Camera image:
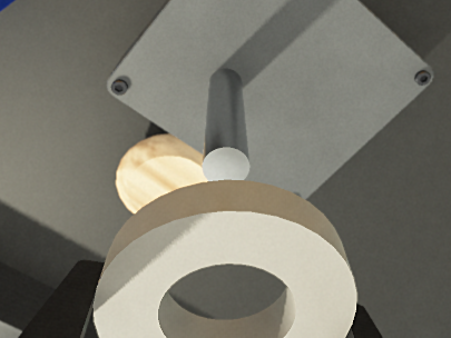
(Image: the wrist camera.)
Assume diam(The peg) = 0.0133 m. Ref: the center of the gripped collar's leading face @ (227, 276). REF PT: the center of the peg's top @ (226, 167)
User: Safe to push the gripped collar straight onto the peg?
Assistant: Yes. It's lined up and straight, so push it straight on.
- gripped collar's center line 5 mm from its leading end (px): (227, 298)
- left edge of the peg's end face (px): (202, 168)
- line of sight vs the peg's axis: 36°
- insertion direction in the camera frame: [-0.06, -0.39, 0.92]
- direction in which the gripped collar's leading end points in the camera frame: [-0.06, -0.38, 0.92]
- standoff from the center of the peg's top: 38 mm
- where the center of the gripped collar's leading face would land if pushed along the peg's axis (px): (226, 163)
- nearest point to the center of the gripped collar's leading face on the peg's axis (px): (226, 281)
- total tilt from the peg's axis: 0°
